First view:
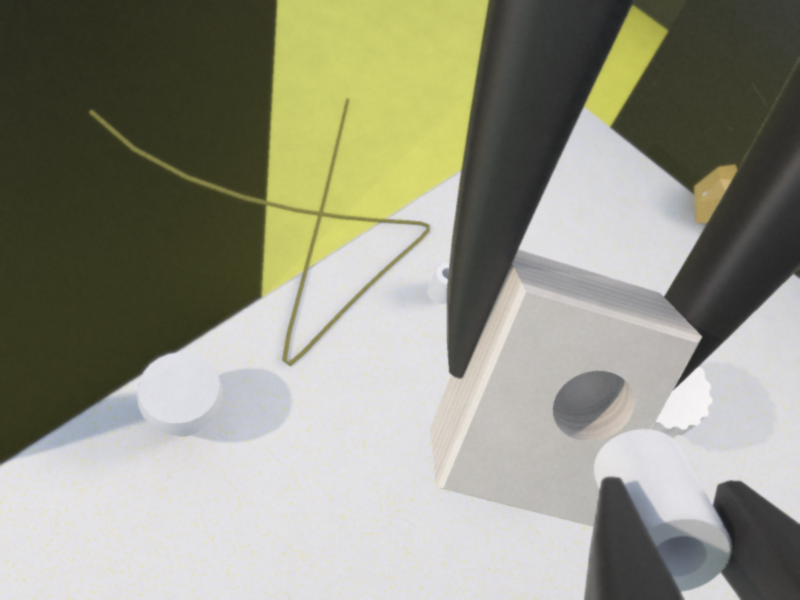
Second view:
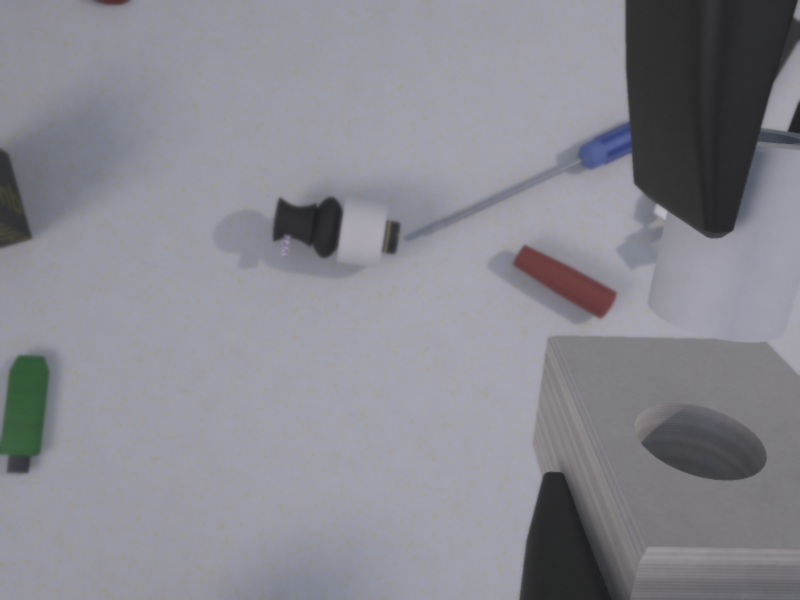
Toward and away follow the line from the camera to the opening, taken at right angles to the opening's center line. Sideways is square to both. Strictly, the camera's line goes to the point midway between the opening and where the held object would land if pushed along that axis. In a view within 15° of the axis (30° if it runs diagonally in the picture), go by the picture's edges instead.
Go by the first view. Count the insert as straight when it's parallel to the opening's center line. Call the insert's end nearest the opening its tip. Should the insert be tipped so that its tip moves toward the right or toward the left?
Its tip should move toward the left.
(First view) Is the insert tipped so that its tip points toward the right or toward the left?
Its tip points toward the right.
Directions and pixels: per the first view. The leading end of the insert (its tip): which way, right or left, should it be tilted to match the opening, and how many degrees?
Left, 3°
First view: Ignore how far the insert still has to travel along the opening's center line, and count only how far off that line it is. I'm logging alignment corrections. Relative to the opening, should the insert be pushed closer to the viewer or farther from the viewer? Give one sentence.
It should be pushed closer to the viewer.
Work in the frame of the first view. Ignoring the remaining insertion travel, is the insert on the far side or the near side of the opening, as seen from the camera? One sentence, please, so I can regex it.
It is on the far side.
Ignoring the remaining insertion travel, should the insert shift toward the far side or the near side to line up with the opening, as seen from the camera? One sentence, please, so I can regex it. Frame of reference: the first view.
It should shift toward the near side.
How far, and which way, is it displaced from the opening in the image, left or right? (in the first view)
2.1 mm right
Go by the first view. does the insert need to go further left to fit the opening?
yes
